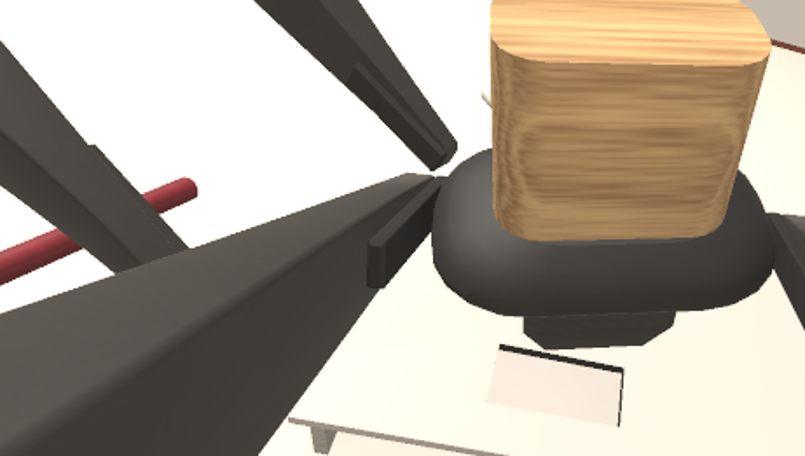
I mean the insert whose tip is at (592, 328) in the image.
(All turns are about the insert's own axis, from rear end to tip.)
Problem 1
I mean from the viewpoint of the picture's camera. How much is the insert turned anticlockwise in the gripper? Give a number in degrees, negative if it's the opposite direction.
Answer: 11
